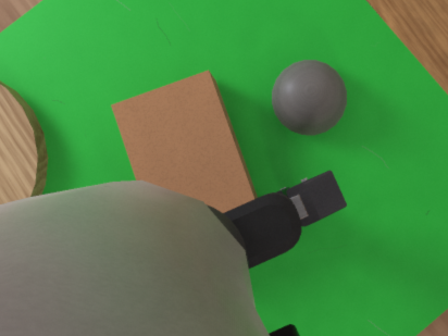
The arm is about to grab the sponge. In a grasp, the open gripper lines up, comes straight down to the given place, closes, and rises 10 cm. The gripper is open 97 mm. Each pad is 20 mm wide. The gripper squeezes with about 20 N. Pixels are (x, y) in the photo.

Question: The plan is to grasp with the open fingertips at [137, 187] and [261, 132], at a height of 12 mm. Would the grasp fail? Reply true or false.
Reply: false
